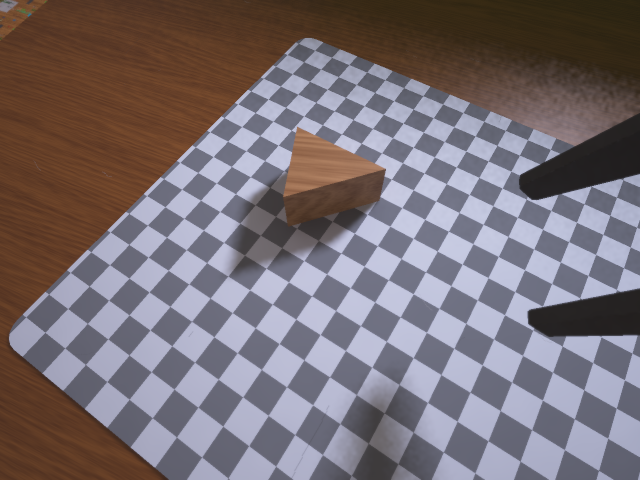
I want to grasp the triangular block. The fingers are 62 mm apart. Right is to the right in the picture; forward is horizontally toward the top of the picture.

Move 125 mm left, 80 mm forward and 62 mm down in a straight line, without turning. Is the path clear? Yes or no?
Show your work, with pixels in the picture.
Path of the gripper's tip: (529, 250) to (278, 186)
Height above the table: 76 mm to 14 mm
After 94 mm, a finger hits the triangular block at (373, 163).
Answer: No
